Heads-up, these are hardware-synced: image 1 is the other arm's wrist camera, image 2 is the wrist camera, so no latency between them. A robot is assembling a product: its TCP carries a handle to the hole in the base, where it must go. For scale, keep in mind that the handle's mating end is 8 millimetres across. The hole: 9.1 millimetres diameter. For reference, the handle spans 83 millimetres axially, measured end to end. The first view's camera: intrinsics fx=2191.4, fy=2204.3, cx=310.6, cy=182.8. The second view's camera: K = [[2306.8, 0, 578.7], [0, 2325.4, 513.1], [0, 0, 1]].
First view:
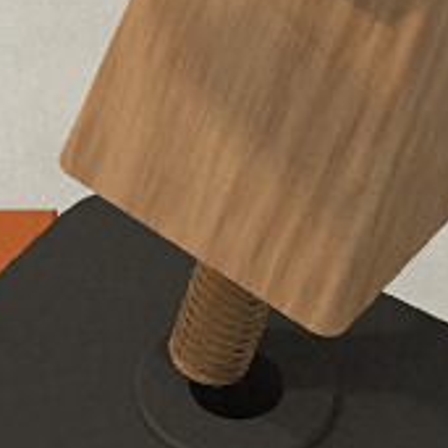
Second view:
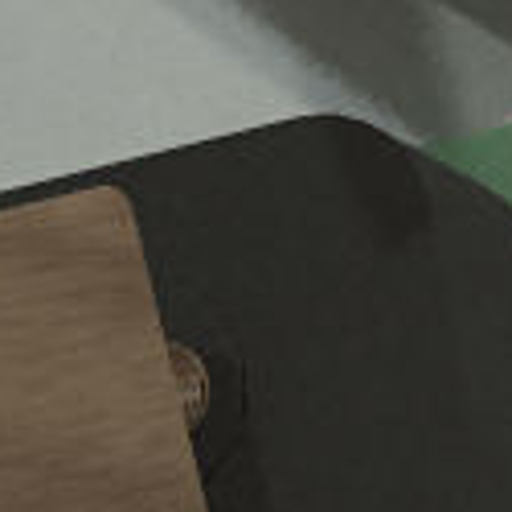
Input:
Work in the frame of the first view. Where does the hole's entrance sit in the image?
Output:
[237, 383]
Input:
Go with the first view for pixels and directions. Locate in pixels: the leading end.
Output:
[208, 356]
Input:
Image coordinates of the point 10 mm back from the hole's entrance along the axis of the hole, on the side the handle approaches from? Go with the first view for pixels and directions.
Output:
[242, 308]
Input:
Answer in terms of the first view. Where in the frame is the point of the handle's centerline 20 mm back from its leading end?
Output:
[264, 202]
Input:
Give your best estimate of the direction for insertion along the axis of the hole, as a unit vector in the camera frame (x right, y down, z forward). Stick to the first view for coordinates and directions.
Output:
[-0.08, 0.74, 0.67]
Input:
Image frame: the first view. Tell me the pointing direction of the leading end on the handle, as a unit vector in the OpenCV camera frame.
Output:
[-0.28, 0.73, 0.62]
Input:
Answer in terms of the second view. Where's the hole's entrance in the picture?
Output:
[131, 391]
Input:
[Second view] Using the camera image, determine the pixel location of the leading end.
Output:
[169, 388]
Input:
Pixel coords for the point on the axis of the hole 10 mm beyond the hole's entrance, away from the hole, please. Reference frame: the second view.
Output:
[79, 384]
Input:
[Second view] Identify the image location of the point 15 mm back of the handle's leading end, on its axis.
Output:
[69, 410]
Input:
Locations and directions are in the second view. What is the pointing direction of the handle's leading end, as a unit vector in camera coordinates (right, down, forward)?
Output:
[0.34, -0.16, 0.93]
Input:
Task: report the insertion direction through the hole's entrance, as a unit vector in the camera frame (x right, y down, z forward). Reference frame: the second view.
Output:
[0.22, 0.00, 0.98]
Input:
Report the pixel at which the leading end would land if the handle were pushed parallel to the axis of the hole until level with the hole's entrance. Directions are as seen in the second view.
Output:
[173, 388]
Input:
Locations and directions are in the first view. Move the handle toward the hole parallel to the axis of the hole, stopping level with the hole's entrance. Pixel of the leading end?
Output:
[207, 363]
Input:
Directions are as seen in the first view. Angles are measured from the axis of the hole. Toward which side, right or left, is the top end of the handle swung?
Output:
right
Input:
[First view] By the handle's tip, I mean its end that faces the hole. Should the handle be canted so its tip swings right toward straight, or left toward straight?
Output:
Right
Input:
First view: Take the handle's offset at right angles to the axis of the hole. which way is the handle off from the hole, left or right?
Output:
left
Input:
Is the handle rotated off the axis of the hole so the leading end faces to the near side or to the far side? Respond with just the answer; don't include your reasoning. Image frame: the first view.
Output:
Near side
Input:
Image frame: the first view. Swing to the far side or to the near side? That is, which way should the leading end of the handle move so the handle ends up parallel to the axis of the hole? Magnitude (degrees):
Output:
2 degrees to the far side
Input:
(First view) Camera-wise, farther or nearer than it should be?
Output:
Farther
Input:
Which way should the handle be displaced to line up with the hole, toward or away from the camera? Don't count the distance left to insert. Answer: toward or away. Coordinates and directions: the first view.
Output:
toward
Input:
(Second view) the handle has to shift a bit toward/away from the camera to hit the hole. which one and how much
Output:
away, 4 mm
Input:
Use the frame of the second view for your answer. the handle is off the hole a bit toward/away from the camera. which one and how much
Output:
toward, 4 mm
